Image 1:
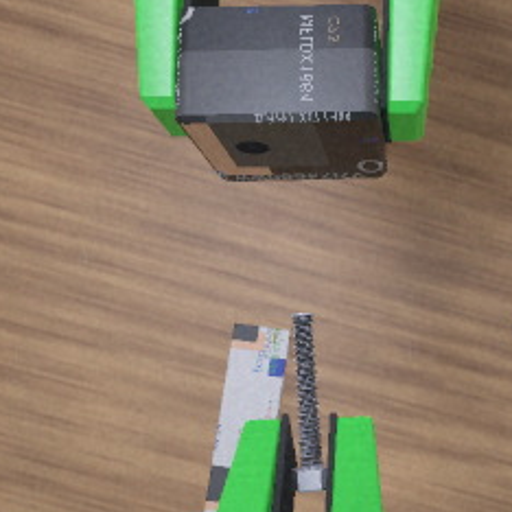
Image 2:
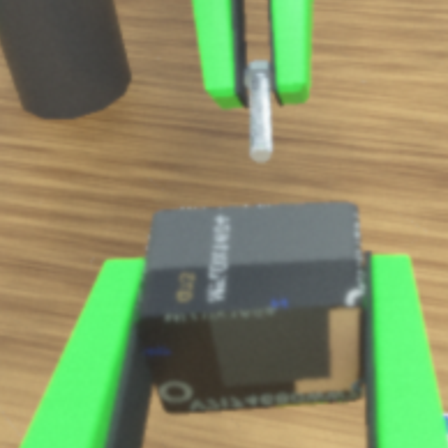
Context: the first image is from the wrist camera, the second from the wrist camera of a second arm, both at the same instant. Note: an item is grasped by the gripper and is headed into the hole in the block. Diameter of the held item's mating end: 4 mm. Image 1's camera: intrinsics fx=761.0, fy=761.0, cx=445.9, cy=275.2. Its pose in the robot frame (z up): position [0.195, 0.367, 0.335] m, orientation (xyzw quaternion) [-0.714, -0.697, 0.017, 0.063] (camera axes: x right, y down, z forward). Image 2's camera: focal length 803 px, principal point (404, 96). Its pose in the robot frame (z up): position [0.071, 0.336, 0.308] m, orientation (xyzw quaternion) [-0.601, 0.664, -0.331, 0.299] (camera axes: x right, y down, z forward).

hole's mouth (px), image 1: (252, 147)
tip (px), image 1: (302, 313)
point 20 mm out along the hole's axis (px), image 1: (250, 267)
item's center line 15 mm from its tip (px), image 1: (307, 405)
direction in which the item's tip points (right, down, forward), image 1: [-0.08, -0.99, 0.09]
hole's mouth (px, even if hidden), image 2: (297, 243)
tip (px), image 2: (261, 155)
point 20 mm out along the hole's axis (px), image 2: (297, 152)
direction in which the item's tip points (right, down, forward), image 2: [0.15, 0.58, -0.80]
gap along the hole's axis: 26.4 mm
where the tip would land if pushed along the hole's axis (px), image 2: (256, 272)
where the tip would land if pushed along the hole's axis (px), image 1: (303, 162)

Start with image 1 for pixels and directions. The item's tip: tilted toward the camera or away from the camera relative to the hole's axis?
toward

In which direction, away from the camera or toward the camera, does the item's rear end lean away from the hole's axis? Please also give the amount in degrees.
6.7 deg away

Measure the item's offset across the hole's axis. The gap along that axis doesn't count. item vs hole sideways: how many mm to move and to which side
8.3 mm, left

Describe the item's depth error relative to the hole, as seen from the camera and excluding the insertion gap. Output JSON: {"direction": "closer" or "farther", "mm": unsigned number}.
{"direction": "farther", "mm": 5.7}
